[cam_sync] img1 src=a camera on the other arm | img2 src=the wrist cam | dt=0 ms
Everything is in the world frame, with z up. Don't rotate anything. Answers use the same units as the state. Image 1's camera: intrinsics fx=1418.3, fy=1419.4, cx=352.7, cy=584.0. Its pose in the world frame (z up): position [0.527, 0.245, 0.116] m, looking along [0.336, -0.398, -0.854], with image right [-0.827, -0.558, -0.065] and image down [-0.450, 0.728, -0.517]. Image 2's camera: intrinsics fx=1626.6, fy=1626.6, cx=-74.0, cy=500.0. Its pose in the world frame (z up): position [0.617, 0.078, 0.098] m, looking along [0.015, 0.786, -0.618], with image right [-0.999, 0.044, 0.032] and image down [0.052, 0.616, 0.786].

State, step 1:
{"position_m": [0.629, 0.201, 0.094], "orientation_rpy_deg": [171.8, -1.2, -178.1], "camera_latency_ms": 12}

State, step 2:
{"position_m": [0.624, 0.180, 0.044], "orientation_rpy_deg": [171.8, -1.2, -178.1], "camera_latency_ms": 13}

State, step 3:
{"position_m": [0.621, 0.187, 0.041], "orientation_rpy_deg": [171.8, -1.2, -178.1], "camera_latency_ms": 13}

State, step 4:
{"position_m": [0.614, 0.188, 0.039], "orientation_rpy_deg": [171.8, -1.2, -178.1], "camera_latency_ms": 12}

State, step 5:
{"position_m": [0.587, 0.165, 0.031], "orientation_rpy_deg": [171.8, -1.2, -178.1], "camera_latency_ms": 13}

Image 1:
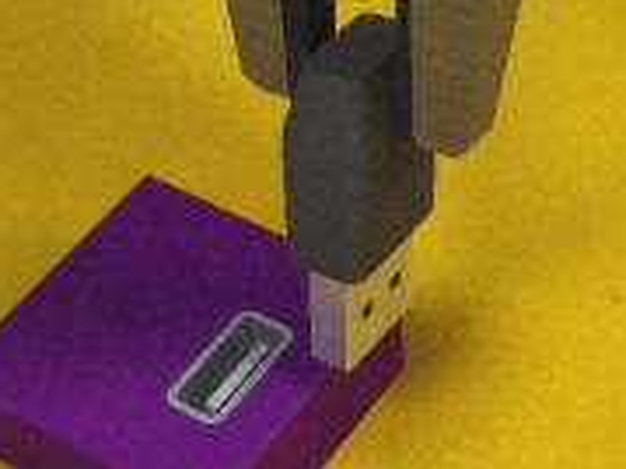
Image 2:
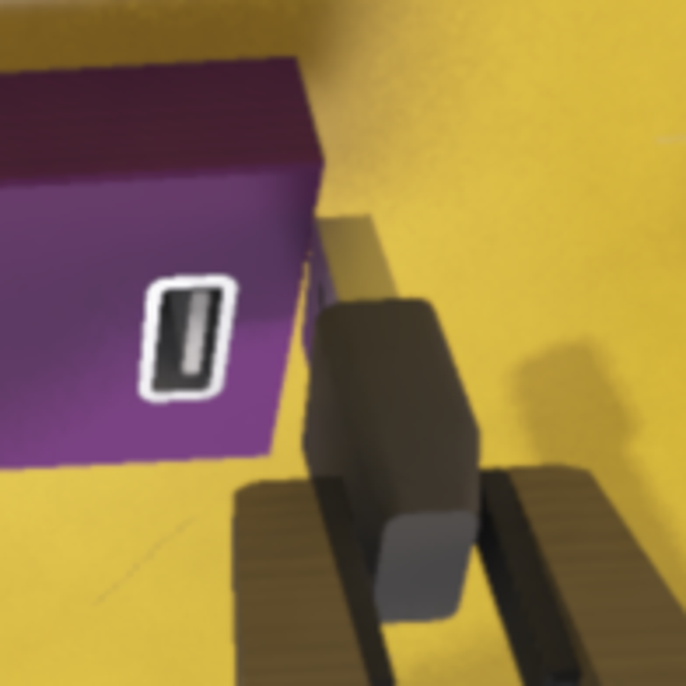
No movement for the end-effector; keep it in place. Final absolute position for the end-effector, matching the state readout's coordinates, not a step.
[0.587, 0.165, 0.031]

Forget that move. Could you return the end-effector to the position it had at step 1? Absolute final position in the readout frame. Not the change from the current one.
[0.629, 0.201, 0.094]
